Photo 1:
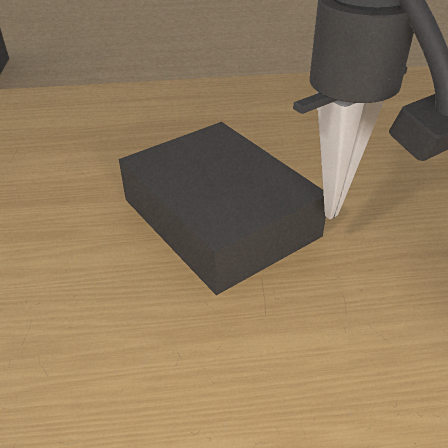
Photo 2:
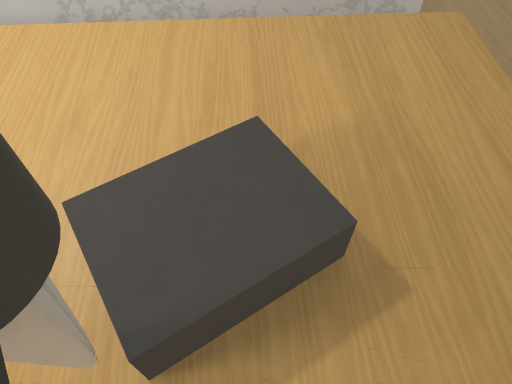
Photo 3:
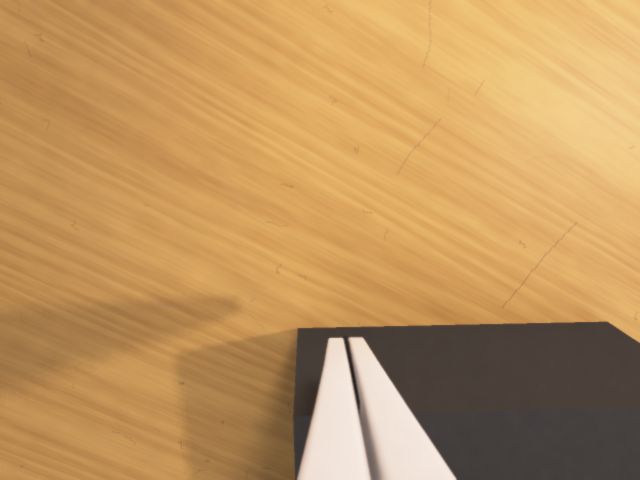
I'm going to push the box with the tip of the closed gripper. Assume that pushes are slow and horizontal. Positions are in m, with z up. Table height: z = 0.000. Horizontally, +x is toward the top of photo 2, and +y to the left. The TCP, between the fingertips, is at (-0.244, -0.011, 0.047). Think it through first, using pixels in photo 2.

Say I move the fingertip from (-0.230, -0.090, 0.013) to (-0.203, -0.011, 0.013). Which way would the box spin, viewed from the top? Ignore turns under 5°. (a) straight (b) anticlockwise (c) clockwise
Center of mass: (210, 230)
Path: (228, 350) to (122, 311)
Looking along the push, its line passes 0.077 m left of the center of mass.
Pushing on the left turns it clockwise.
Answer: c
